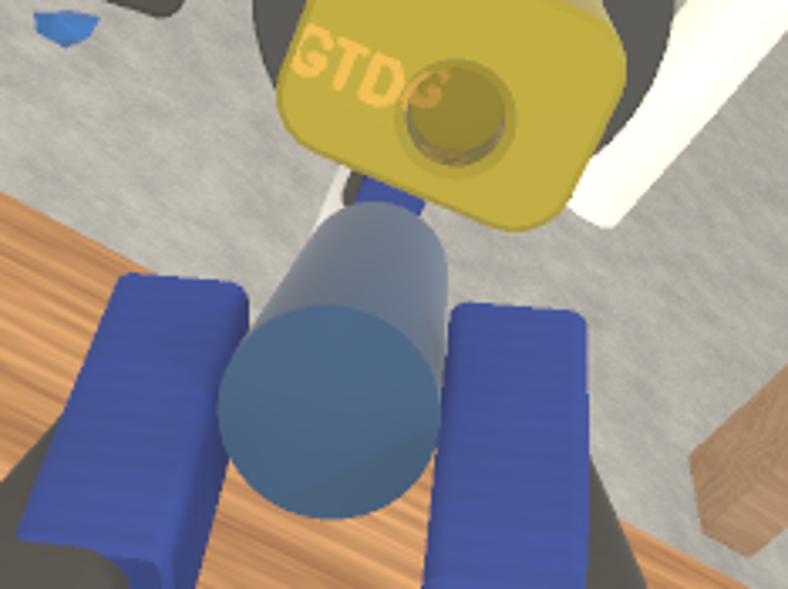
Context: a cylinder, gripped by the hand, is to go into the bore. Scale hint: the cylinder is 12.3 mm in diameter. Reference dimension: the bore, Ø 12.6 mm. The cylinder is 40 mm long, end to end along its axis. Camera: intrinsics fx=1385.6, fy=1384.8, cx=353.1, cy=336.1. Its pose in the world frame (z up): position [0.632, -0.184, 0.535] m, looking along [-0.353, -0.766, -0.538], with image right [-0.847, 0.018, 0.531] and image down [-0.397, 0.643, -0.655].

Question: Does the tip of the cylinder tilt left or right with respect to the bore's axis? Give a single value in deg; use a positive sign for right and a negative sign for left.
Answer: -1
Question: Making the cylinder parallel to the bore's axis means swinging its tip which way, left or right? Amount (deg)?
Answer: 1 degree right
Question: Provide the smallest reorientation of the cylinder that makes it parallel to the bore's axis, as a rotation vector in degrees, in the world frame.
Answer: [-7, 1, 3]
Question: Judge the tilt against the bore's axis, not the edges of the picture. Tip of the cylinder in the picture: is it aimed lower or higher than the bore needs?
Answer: lower
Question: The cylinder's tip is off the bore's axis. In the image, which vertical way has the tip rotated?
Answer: Down
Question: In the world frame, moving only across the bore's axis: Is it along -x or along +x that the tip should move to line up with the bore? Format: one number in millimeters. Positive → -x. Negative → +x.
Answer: +4.4
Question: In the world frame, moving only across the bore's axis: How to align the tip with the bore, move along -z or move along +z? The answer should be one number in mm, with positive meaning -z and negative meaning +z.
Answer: -2.0
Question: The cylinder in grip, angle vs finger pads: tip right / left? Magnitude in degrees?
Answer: 1 degree left
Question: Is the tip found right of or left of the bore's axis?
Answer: left
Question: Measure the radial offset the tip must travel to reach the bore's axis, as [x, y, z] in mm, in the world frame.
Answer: [-4.4, 0.8, 2.0]
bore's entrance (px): (455, 120)
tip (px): (374, 275)
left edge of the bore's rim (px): (405, 119)
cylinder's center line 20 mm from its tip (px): (356, 330)
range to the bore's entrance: 17.6 cm
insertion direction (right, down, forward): [0.10, -0.36, 0.93]
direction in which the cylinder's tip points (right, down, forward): [0.08, -0.23, 0.97]
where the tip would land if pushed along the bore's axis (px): (416, 112)
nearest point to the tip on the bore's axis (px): (432, 287)
